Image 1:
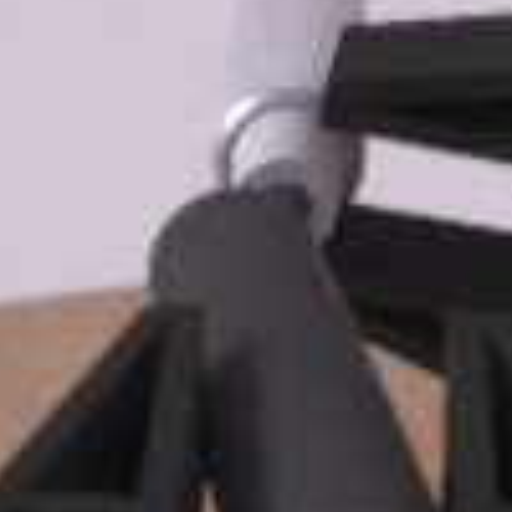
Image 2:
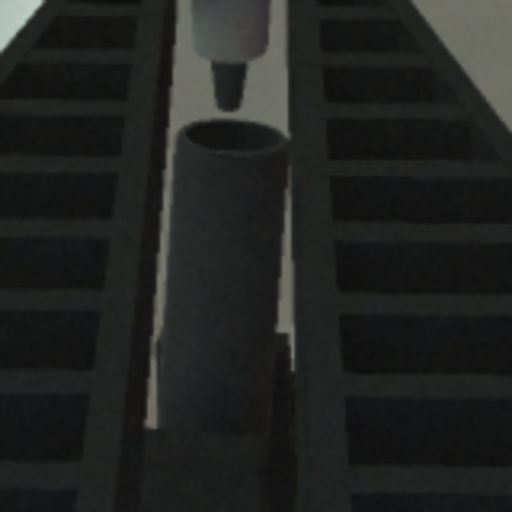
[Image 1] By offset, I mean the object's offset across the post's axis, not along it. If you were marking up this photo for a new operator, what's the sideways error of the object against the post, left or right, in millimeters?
Left, 3 mm
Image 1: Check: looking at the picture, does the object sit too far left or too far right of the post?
Too far left
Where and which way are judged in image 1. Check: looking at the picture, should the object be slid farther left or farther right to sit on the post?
Farther right
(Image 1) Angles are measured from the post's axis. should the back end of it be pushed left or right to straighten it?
left
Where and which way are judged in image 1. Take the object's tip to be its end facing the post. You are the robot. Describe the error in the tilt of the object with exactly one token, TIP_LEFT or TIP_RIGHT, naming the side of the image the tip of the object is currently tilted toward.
TIP_LEFT
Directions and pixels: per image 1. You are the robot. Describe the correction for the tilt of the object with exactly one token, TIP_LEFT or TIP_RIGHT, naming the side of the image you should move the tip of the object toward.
TIP_RIGHT
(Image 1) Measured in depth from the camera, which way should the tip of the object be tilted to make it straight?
Toward the camera
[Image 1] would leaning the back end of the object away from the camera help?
yes
